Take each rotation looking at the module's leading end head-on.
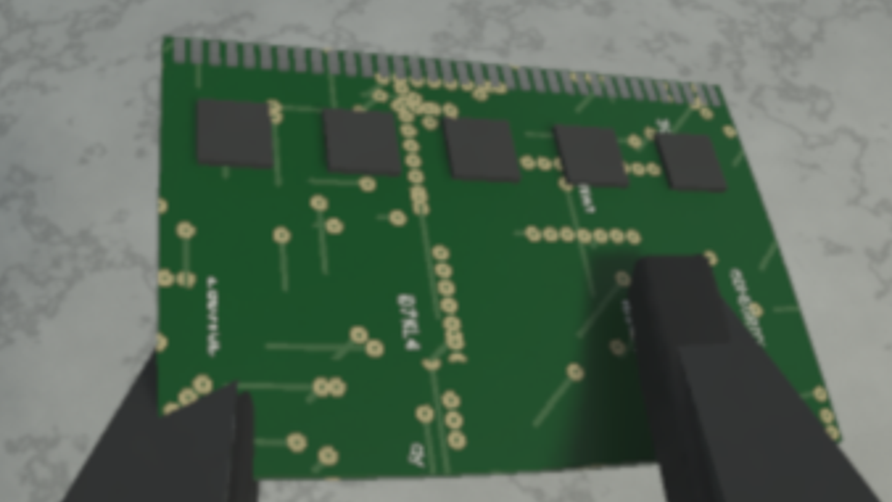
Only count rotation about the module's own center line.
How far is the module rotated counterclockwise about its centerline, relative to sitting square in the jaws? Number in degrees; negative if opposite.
14
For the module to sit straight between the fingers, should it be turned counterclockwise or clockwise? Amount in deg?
clockwise, 14°
